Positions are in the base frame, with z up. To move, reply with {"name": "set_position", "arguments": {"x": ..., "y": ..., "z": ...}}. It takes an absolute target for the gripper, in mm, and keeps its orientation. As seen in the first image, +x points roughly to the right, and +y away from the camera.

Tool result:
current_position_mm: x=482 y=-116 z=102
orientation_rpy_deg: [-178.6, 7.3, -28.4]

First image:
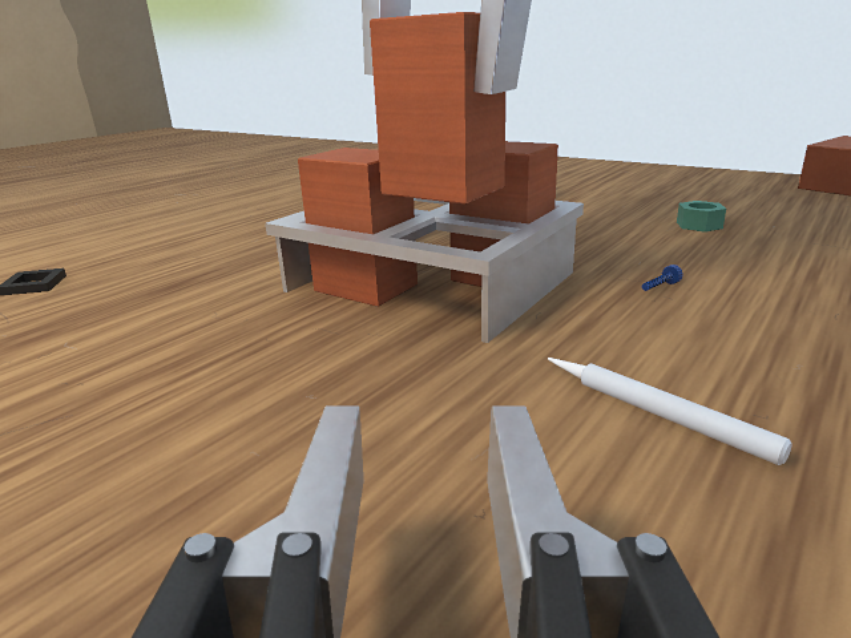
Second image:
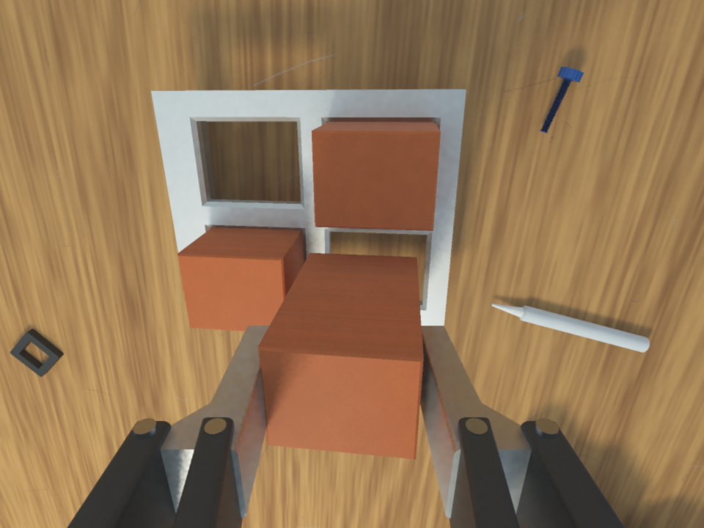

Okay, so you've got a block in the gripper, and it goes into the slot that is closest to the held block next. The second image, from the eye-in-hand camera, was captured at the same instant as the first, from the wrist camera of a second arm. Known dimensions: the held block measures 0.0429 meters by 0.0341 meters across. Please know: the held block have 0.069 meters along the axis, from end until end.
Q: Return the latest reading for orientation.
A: [-178.6, 7.3, -28.4]
